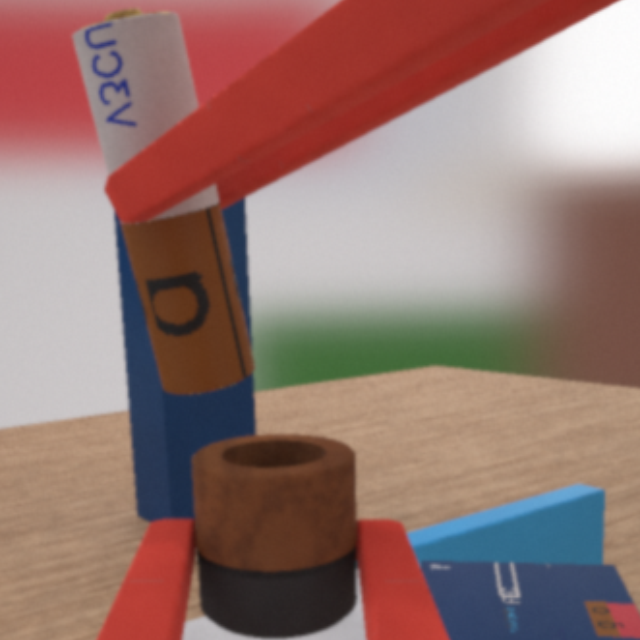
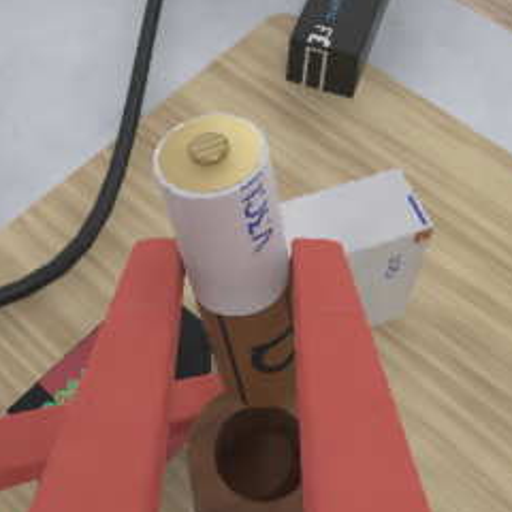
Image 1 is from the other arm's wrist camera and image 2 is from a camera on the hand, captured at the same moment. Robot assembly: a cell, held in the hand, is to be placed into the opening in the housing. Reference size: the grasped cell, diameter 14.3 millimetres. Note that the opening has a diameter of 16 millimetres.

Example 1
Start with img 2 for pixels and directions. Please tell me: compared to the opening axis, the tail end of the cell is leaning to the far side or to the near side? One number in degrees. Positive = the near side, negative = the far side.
-8
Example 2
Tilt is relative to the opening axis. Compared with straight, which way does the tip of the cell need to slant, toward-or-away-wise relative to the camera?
Away from the camera
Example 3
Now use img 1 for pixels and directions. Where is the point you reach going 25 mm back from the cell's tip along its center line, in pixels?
(170, 213)
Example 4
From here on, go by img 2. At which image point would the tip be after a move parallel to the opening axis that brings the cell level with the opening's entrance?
(263, 394)
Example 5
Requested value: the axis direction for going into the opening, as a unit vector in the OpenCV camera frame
[0.01, 0.59, 0.81]
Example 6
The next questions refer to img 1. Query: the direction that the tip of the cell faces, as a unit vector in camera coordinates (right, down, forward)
[0.19, 0.92, 0.34]
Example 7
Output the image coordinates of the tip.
(209, 379)
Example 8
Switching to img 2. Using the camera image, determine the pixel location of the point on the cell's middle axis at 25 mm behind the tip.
(240, 274)
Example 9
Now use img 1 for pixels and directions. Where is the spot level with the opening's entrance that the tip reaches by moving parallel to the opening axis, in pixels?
(213, 450)
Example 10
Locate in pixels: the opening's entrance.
(273, 453)
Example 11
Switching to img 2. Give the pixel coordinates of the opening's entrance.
(262, 451)
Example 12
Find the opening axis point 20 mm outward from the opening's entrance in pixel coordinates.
(264, 405)
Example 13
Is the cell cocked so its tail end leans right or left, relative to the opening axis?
left
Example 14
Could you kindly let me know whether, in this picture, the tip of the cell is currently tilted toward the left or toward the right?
The tip is tilted toward the right.
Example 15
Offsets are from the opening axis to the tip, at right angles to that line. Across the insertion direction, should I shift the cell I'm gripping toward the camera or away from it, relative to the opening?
I should shift it toward the camera.
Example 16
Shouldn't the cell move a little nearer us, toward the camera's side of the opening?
Yes
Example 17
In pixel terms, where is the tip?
(264, 367)
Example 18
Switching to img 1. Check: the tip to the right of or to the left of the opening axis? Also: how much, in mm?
9 mm left
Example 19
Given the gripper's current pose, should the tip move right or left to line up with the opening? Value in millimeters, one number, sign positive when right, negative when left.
+9
